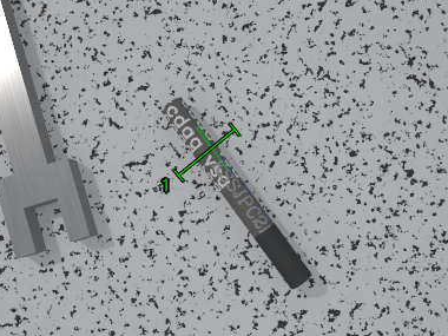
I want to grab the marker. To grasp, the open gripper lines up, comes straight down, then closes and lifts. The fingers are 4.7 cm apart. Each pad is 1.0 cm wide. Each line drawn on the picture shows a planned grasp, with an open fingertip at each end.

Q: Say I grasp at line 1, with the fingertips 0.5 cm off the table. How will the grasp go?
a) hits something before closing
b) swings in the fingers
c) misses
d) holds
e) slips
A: d
